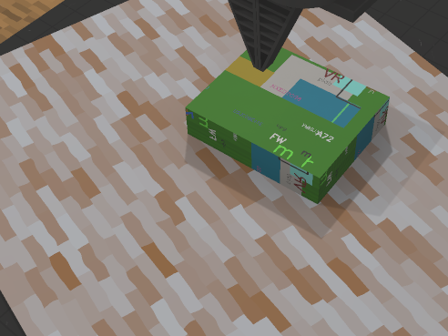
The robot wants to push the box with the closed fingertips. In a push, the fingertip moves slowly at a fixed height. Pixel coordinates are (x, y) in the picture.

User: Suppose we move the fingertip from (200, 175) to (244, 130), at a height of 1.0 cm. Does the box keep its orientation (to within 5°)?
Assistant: No
